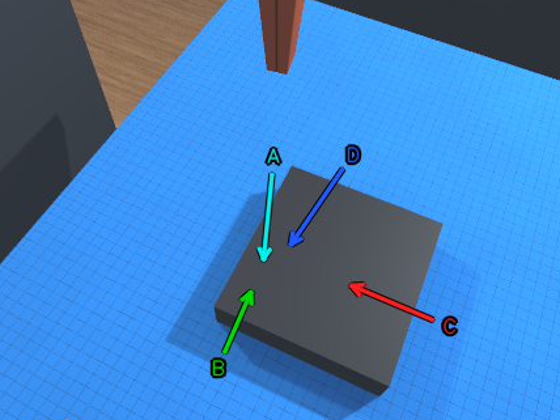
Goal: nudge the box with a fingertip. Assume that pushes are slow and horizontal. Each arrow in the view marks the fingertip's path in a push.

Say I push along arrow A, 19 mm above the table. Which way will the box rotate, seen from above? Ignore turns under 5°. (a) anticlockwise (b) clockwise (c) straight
a
